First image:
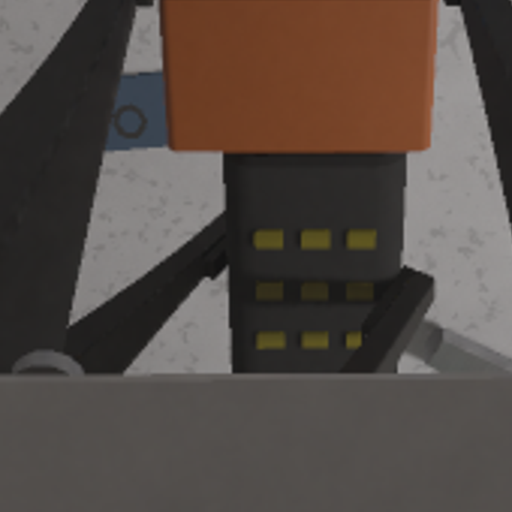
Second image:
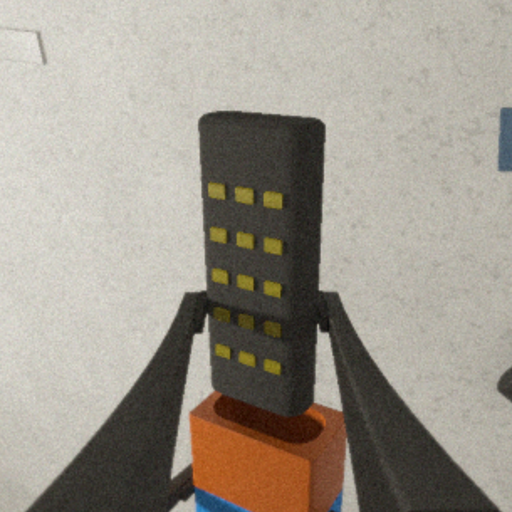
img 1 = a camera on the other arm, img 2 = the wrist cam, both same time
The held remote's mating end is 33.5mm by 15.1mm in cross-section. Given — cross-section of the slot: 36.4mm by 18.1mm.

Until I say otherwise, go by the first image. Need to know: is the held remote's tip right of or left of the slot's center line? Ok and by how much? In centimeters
right, 0.28 cm
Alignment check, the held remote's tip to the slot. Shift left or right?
left
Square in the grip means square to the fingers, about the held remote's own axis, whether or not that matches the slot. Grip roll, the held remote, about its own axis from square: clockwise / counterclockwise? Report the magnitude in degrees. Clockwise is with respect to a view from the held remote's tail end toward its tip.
clockwise, 31°
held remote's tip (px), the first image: (314, 135)
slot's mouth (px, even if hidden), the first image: (299, 110)
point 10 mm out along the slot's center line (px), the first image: (299, 157)
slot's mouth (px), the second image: (268, 413)
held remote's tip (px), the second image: (261, 394)
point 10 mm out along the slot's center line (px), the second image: (268, 386)
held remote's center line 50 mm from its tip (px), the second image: (261, 242)
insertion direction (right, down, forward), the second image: [0.00, 0.91, 0.42]
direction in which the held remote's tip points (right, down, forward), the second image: [0.00, 0.91, 0.42]
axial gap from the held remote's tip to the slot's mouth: 0.58 cm
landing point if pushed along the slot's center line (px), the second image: (261, 409)
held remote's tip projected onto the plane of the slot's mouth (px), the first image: (314, 108)
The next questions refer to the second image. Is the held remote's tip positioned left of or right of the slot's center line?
left
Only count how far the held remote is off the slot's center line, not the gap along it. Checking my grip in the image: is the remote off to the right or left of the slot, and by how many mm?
Left, 2.0 mm
